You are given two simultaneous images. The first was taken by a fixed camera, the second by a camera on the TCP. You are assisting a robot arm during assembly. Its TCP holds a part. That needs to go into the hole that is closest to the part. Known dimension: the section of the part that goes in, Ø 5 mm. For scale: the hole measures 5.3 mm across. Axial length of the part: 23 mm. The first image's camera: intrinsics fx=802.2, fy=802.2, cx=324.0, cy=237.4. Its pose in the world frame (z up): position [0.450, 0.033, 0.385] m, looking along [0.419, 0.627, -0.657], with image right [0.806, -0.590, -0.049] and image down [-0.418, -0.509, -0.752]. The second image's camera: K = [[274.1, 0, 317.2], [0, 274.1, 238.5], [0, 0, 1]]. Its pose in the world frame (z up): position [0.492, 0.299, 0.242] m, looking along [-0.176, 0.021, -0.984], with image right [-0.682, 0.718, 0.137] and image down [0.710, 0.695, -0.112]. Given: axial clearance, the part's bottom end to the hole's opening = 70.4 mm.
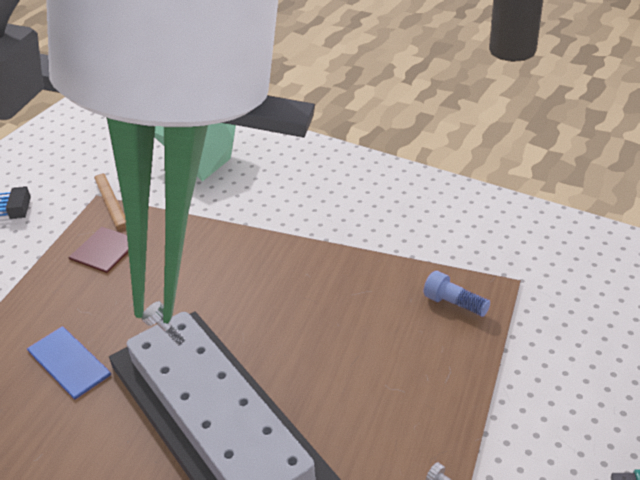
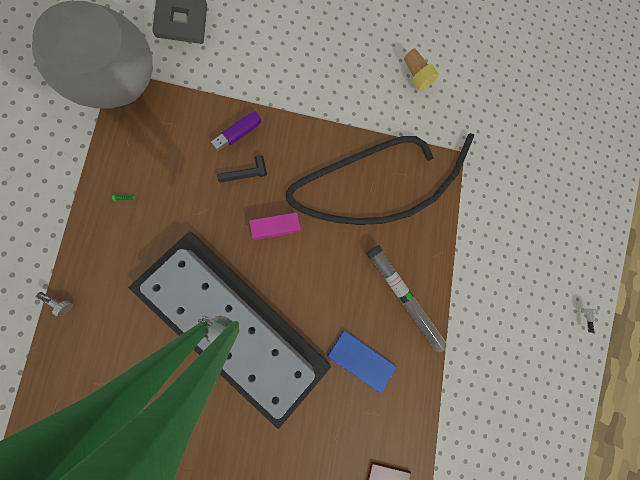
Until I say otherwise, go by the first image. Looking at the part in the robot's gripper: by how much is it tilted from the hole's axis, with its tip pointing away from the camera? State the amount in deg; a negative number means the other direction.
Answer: -21

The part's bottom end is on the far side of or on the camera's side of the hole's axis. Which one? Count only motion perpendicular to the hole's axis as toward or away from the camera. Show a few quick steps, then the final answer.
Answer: The first image: tip at (181, 342), hole at (206, 424)
The second image: tip at (203, 320), hole at (228, 308)
Let g be the gap along the axis, d the offset away from the first image's camera, and s the offset to the right in the first image
s ≈ -1.9 mm
In the first image it looks 40.3 mm out along the axis: 0.61 g + 0.8 d = 40.3
In the second image it looks -2.7 mm across the axis (down is positive): 0.99 d - 0.16 s = -2.7
Solving: g = 70.0 mm, d = -3.0 mm
Final answer: Camera's side

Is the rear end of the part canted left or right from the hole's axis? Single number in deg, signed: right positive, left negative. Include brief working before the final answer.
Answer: Tip at (181, 342)
20 mm back along its center line: (154, 314)
If it were straight, that would be at (174, 313)
The difference has a component of 20.1 px left
At about 2.19 px/mm, that's 20.1 / 2.19 = 9.2 mm
Its rear end leans asin(9.2 / 20) = 27° that way, so its tip points right
Final answer: -27

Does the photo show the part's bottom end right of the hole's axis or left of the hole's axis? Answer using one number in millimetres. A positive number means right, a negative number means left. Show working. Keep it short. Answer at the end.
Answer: Tip at (181, 342), hole at (206, 424)
Gap along the axis ≈ 70.4 mm
Pushed straight in, it lands at (203, 429)
Its miss has a component of 3.7 px left
Scale that way ≈ 1.89 px/mm
Offset = 3.7 / 1.89 = 2.0 mm
Final answer: -2.0
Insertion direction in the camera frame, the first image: [0.05, 0.75, 0.66]
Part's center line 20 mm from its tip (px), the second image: (219, 330)
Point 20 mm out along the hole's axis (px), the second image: (223, 312)
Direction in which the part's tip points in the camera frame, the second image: [-0.66, 0.01, 0.75]
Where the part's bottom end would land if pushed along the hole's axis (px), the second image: (229, 303)

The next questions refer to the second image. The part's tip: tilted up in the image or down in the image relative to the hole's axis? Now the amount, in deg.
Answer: Up, 4°

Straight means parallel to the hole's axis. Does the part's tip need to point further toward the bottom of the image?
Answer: Yes
